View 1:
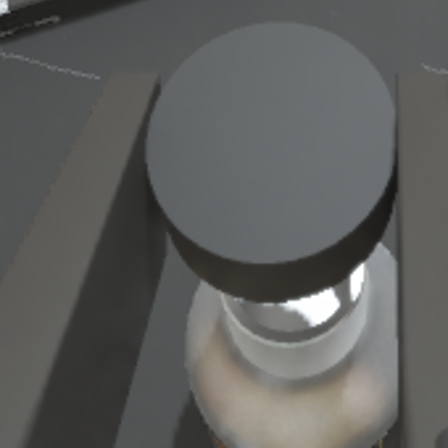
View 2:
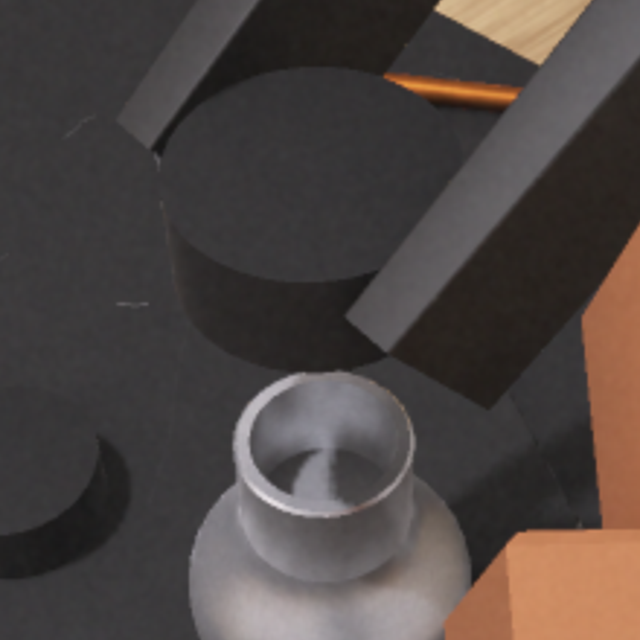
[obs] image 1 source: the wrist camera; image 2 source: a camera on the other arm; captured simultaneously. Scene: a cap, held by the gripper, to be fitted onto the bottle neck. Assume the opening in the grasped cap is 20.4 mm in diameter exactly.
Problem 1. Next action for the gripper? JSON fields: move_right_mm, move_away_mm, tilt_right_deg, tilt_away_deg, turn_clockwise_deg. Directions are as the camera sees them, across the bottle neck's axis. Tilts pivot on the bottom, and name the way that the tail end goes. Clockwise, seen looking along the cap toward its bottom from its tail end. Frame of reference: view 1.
{"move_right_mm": -0.1, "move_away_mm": 0.2, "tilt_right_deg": 0, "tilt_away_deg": 0, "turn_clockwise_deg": 0}
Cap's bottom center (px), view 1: (279, 181)
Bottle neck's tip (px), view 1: (291, 266)
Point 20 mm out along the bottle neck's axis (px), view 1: (281, 202)
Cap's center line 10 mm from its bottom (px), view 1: (273, 141)
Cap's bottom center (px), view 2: (315, 263)
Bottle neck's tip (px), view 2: (323, 438)
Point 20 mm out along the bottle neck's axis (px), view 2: (317, 310)
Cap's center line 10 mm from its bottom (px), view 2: (311, 182)
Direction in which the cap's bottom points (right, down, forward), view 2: [0.06, 0.60, 0.79]
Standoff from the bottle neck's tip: 26.1 mm
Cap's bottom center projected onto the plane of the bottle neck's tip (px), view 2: (323, 437)
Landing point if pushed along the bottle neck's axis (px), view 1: (293, 267)
